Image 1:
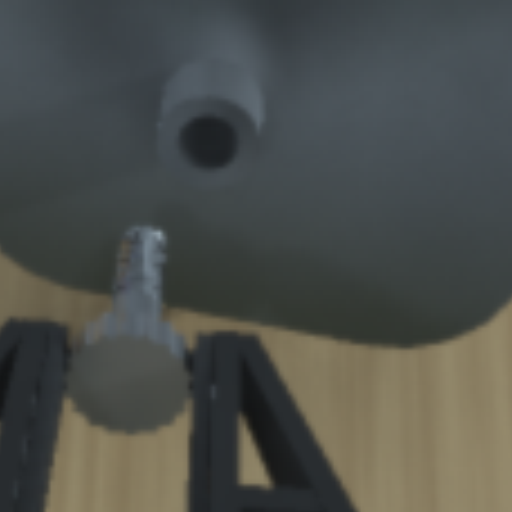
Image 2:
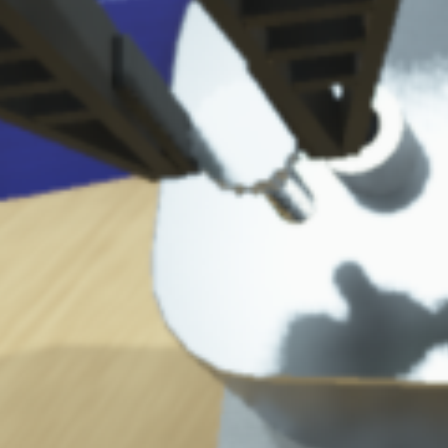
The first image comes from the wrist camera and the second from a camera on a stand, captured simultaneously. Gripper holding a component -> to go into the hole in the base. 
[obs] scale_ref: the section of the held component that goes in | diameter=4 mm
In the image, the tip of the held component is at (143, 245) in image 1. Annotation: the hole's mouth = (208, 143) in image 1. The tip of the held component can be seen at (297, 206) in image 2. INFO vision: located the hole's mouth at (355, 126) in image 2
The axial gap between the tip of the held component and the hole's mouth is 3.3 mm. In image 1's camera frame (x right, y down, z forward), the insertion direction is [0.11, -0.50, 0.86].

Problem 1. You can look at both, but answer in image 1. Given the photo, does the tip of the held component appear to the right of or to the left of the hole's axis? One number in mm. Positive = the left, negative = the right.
4.3
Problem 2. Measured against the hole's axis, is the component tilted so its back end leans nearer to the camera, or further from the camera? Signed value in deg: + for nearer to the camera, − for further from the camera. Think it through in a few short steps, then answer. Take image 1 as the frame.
If it were straight, the component would be seen about 34° from end-on
It's seen about 34° from end-on
Its back end leans 34 - 34 = 0°
Answer: 0
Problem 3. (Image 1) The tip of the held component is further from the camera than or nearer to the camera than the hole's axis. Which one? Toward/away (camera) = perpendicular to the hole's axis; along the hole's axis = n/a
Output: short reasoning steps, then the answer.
Image 1: tip at (143, 245), hole at (208, 143)
Image 2: tip at (297, 206), hole at (355, 126)
Let g be the gap along the axis, d the offset away from image 1's camera, and s the offset to the right in image 1
s ≈ -4.3 mm
In image 1 it looks 9.2 mm out along the axis: 0.49 g + 0.87 d + 0.03 s = 9.2
In image 2 it looks -2.9 mm out along the axis: 0.45 g - 0.74 d - 0.5 s = -2.9
Solving: g = 3.3 mm, d = 8.8 mm
Answer: further
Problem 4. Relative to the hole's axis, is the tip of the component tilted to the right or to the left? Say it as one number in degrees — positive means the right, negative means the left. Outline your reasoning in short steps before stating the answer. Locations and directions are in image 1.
Tip at (143, 245)
10 mm back along its center line: (135, 317)
If it were straight, that would be at (131, 316)
The difference has a component of 3.6 px to the right
At about 12.68 px/mm, that's 3.6 / 12.68 = 0.3 mm
Its back end leans asin(0.3 / 10) = 2° that way, so its tip points to the left
Answer: -2
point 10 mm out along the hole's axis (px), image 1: (201, 206)
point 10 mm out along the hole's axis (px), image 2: (327, 84)
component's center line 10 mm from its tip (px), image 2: (268, 167)
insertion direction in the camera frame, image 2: [0.28, 0.21, 0.94]
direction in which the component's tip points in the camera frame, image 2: [0.25, 0.21, 0.94]
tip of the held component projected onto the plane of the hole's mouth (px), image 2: (307, 218)
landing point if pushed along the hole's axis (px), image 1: (146, 224)
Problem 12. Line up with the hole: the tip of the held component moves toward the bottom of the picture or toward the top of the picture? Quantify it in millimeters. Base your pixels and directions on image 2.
8.6 mm up
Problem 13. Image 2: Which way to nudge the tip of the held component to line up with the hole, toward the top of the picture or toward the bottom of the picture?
up
